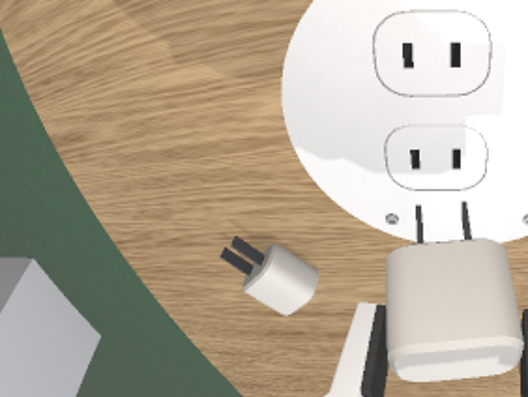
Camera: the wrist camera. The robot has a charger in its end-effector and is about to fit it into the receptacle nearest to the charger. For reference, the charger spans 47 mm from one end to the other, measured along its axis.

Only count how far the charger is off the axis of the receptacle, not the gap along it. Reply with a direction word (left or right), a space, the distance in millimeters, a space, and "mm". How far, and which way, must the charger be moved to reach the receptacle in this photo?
left 2.8 mm

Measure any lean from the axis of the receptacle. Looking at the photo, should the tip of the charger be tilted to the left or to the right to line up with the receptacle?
To the right.

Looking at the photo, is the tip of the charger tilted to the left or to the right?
To the left.

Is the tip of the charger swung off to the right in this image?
No.

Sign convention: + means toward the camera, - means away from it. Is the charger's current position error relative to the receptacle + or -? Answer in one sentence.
The error is -.

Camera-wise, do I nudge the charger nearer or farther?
nearer

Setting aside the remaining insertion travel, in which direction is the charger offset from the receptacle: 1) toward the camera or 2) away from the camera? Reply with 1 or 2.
2

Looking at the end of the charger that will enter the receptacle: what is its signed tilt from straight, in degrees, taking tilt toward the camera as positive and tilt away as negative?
6°

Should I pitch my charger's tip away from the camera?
Yes.

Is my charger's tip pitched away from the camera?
No.
